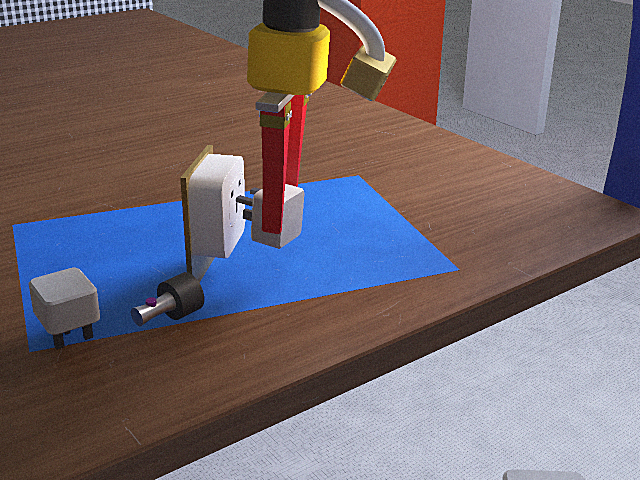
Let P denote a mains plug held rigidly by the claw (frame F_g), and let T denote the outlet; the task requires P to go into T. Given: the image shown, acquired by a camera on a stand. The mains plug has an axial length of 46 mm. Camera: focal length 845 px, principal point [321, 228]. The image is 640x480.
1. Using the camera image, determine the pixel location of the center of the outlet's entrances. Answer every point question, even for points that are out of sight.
[236, 198]
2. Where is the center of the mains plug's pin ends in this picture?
[244, 204]
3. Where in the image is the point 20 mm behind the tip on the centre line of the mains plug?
[265, 211]
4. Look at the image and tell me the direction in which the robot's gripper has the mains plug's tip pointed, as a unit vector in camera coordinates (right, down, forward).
[-0.88, -0.26, 0.39]
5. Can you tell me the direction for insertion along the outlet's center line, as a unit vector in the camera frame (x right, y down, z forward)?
[-0.98, -0.09, 0.15]
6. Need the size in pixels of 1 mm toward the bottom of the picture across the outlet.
1.2
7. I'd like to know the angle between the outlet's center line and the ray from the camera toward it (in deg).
75.3
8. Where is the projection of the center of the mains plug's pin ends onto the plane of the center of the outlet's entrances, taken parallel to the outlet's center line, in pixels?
[236, 204]
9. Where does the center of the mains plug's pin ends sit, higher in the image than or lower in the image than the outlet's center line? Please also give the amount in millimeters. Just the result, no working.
4.4 mm lower
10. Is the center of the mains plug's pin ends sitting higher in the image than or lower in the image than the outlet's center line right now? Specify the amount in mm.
4.4 mm lower
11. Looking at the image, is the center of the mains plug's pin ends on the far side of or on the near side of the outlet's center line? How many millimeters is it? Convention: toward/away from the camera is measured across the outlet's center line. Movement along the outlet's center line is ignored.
Can't tell exactly from this view: probably between 4.0 mm to the near side and 10.0 mm to the far side. I'd look again from closer, or from another side.
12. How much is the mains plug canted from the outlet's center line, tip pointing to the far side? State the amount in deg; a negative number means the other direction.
14.7
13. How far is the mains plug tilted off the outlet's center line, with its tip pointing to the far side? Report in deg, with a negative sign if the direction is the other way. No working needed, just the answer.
14.7
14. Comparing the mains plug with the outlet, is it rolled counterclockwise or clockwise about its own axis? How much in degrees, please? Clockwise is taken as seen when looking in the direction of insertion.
3.7° clockwise
